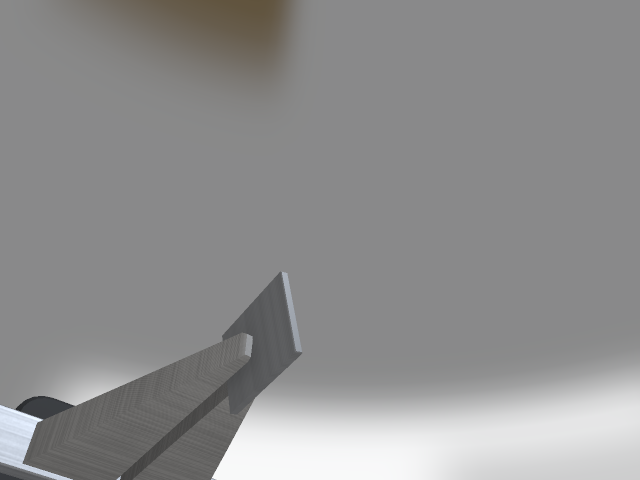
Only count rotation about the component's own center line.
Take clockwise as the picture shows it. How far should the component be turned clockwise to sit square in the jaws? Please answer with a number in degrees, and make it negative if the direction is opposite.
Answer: 13
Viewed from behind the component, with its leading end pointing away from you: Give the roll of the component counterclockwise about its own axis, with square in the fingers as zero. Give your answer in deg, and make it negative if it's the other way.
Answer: -13
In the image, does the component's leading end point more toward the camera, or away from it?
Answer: toward
